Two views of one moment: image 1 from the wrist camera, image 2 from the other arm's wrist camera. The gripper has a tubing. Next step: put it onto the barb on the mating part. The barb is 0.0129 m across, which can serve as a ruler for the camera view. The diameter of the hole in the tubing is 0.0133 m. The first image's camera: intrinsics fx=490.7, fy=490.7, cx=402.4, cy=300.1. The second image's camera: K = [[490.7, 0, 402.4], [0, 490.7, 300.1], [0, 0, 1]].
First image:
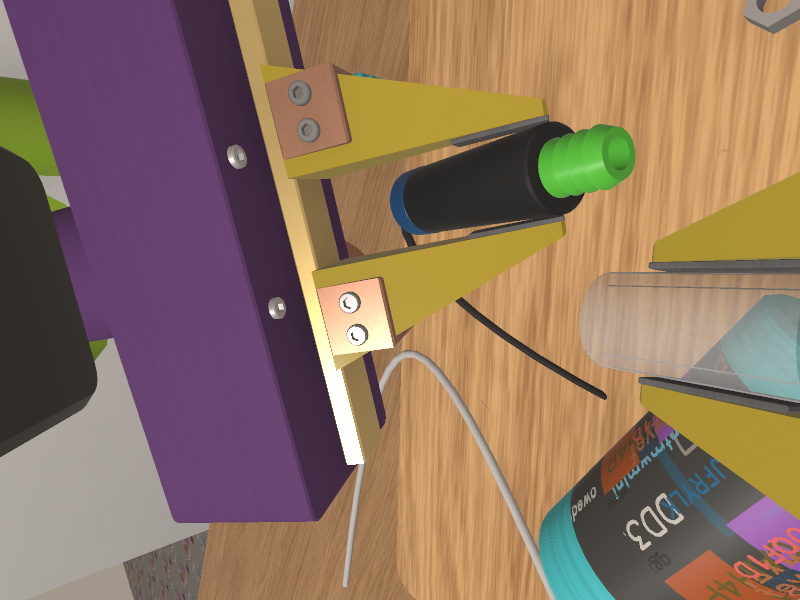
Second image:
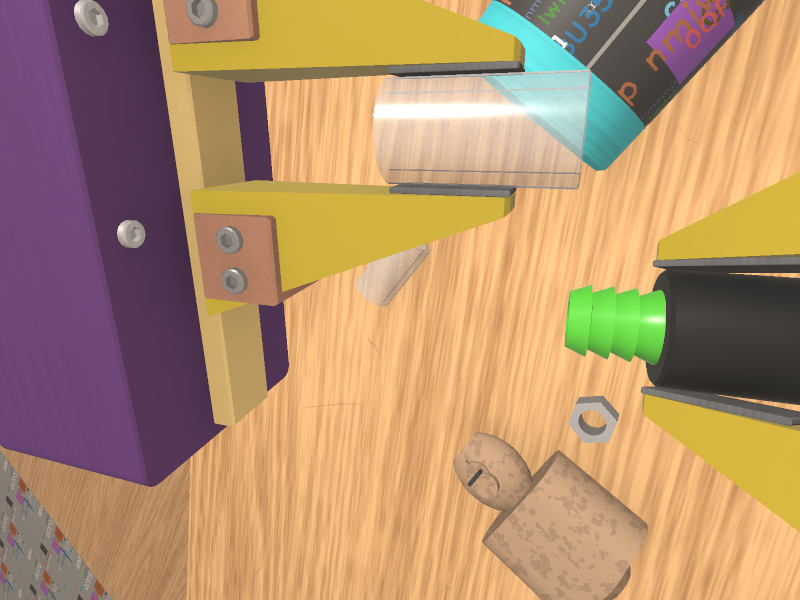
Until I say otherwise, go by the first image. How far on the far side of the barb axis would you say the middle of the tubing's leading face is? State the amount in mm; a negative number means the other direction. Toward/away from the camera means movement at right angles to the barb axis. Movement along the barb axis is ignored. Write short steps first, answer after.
The first image: leading end at (609, 319), barb at (619, 153)
The second image: leading end at (584, 131), barb at (567, 318)
Let g be the gap along the axis, d the offset away from the first image's camera, and s the offset downward in the first image
s ≈ 31.5 mm
In the first image it looks -5.9 mm out along the axis: 0.82 g + 0.57 d - 0.1 s = -5.9
In the second image it looks 0.1 mm out along the axis: 1.0 g + 0.04 d - 0.01 s = 0.1
Solving: g = 0.6 mm, d = -5.8 mm
Answer: -5.8
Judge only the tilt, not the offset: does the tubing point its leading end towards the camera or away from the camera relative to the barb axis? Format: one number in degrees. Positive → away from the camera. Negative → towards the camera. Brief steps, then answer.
If it were straight, the tubing would be seen about 53° from end-on
It's seen about 54° from end-on
Its rear end leans 54 - 53 = 1° away from the camera, so its leading end points towards the camera
Answer: -1
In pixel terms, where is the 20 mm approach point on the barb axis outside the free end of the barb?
(731, 125)
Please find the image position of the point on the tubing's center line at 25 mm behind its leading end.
(757, 332)
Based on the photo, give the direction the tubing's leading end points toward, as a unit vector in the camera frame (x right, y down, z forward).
[-0.52, -0.05, 0.85]
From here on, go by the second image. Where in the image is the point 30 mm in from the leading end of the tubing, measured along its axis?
(407, 132)
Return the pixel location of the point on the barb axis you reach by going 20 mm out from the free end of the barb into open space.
(458, 308)
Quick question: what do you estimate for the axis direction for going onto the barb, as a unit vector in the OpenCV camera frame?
[0.95, 0.09, -0.28]
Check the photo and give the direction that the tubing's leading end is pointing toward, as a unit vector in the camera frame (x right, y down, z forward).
[0.95, 0.10, -0.30]
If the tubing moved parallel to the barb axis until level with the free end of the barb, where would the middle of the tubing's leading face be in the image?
(587, 131)
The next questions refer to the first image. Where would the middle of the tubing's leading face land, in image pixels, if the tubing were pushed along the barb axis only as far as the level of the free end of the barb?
(607, 319)
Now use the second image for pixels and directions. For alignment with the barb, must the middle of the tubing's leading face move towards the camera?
No
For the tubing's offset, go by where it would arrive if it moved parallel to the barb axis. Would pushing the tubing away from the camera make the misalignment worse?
No
